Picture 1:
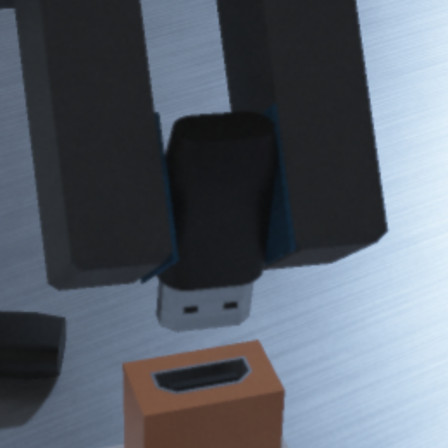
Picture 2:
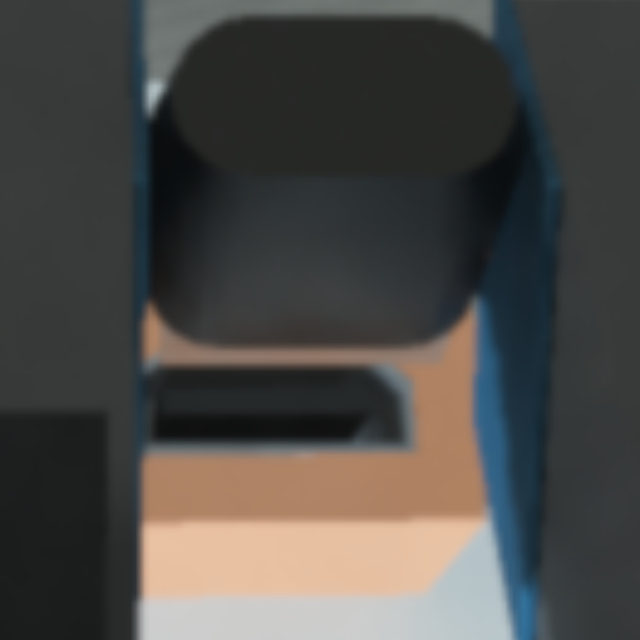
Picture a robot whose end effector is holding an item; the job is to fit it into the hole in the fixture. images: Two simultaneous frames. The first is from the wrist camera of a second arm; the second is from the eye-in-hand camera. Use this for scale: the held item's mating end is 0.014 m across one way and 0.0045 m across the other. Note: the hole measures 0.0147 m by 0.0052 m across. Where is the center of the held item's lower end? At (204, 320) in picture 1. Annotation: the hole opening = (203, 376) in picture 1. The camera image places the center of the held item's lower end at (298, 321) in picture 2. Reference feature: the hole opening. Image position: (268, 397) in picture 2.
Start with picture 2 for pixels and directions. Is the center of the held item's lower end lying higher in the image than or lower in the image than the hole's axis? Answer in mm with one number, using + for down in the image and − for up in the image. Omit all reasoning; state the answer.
-1.2
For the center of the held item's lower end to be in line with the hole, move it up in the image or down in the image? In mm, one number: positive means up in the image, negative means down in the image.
-1.2
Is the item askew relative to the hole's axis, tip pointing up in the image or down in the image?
down
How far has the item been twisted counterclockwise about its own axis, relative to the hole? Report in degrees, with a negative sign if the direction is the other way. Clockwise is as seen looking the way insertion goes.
-1
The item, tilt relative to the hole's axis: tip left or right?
right
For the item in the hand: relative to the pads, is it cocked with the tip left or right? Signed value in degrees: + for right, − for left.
0
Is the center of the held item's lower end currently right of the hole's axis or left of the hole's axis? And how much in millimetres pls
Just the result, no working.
right, 0.3 mm
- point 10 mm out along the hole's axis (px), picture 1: (204, 326)
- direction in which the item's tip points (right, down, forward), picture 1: [-0.09, 0.78, 0.62]
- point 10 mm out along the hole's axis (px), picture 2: (288, 353)
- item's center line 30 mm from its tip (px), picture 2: (337, 127)
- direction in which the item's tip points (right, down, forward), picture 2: [-0.02, 0.46, 0.89]
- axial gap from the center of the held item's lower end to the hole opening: 12.0 mm
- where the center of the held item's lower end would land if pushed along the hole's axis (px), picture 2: (274, 375)
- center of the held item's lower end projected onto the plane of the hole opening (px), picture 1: (203, 381)
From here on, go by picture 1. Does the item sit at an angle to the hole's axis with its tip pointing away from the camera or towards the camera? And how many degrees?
away, 1°
